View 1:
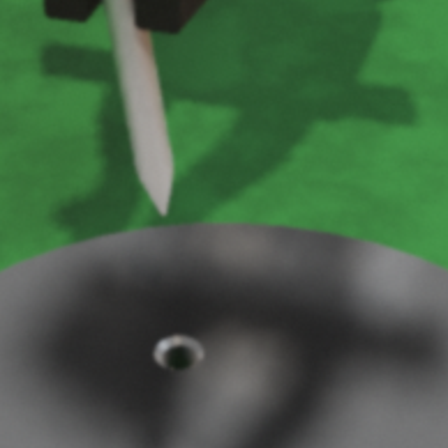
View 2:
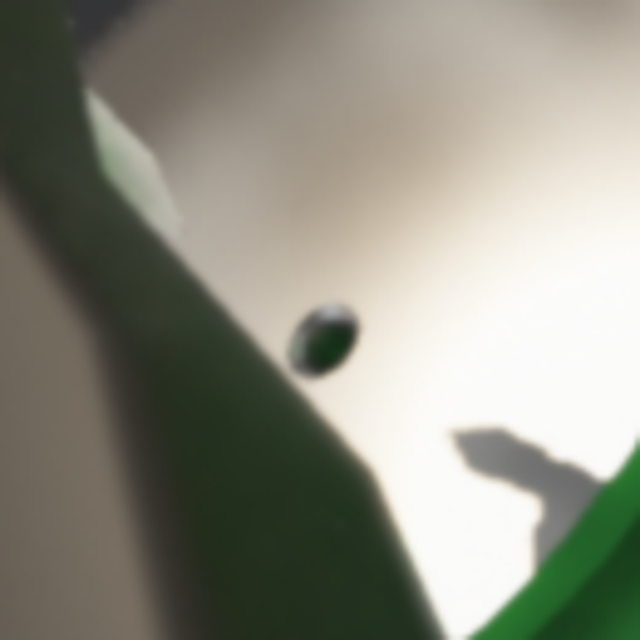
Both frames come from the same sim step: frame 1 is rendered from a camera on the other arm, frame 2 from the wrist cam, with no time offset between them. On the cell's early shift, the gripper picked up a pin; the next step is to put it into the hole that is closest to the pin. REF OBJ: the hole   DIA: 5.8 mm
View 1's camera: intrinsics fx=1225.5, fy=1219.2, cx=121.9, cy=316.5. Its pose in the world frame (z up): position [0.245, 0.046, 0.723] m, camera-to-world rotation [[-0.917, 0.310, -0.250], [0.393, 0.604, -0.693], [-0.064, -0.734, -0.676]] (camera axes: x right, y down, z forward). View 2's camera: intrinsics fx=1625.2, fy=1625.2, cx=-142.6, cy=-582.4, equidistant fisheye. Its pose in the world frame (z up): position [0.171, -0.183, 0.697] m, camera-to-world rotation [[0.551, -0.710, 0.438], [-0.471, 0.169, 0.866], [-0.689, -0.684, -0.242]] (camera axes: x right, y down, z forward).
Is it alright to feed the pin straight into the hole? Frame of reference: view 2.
No. Swing the pin's tail end 6° down in the image, pivoting on its leading end. Move the pin 4.1 mm away from the camera. Then guide it straight in.
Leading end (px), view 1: (163, 212)
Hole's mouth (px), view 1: (179, 353)
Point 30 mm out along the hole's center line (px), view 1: (172, 205)
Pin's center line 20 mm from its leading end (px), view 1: (142, 99)
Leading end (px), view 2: (179, 232)
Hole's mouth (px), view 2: (323, 341)
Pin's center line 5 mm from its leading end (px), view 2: (145, 199)
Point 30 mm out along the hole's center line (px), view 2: (113, 193)
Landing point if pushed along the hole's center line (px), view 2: (354, 356)
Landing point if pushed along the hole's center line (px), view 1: (170, 336)
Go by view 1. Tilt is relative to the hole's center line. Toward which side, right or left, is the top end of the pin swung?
left
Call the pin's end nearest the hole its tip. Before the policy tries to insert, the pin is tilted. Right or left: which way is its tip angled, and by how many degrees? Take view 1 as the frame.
Right, 6 degrees
